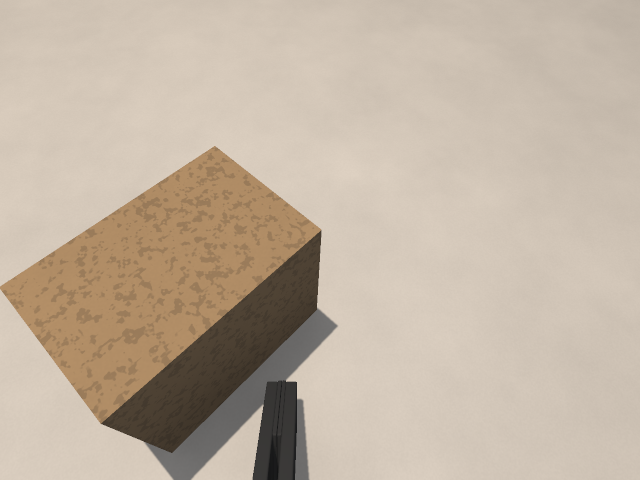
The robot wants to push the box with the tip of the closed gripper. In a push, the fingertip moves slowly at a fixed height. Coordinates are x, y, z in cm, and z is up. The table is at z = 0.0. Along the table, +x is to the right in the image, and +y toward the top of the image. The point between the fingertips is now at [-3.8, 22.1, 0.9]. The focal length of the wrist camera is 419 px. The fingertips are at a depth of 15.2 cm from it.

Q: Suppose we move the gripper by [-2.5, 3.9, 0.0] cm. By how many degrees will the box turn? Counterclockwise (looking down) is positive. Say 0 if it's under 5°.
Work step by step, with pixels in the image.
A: The push goes from [282, 403] to [226, 303].
In the image, it goes mostly up.
The center of mass is at [193, 301]. Projected to the push's height, it's at [205, 324].
The push's line passes right of the center of mass.
Pushing up, right of the center of mass, turns it counterclockwise.
Answer: 25

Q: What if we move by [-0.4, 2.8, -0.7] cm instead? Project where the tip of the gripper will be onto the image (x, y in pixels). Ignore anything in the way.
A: [277, 335]

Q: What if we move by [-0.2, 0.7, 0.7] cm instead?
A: [276, 379]
